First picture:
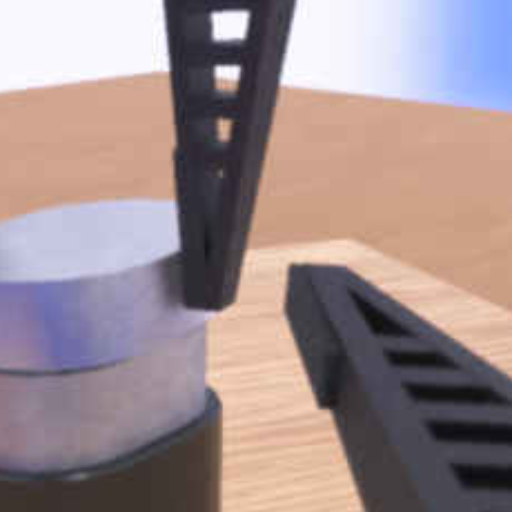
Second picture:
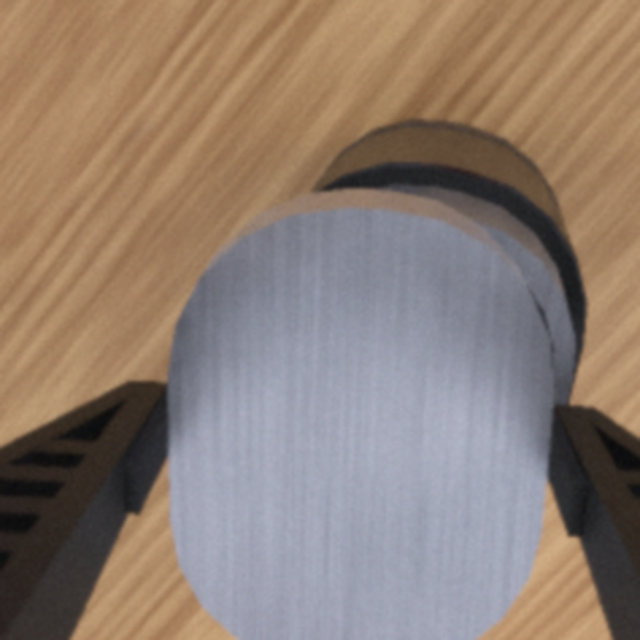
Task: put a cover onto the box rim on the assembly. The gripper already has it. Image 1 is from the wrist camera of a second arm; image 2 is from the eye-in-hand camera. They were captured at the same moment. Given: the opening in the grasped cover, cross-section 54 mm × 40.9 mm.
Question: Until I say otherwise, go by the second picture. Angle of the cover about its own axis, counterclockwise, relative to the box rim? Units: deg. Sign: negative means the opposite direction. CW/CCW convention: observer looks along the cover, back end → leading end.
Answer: 9
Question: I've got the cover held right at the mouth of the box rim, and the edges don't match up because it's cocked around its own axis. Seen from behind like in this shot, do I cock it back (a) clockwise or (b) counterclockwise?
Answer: a
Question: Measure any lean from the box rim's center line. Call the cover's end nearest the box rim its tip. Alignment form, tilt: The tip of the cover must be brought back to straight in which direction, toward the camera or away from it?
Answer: The tip must be brought back 2° toward the camera.
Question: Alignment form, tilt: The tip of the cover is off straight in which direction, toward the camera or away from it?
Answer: The tip is off straight by 2° away from the camera.
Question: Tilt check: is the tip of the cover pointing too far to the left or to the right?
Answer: left
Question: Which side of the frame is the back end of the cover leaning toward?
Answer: Right
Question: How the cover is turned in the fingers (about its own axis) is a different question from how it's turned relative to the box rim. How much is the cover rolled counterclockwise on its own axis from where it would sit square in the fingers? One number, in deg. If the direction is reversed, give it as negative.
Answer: 1
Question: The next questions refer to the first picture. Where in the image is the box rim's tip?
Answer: (68, 326)
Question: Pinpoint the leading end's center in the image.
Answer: (90, 316)
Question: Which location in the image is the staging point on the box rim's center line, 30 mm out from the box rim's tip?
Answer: (64, 160)
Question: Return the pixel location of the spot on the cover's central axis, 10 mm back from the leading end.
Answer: (85, 261)
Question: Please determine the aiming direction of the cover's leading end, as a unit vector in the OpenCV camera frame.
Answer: [0.08, 0.96, 0.25]
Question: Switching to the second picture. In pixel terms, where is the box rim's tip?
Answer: (403, 414)
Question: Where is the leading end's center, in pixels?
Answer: (361, 414)
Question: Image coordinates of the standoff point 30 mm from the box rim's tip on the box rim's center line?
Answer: (387, 513)
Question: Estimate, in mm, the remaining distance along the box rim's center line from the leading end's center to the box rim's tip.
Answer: 2.8 mm
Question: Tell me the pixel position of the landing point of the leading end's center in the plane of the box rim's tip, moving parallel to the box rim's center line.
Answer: (363, 407)
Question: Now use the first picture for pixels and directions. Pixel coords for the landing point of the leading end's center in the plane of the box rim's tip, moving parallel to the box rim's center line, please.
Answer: (91, 331)
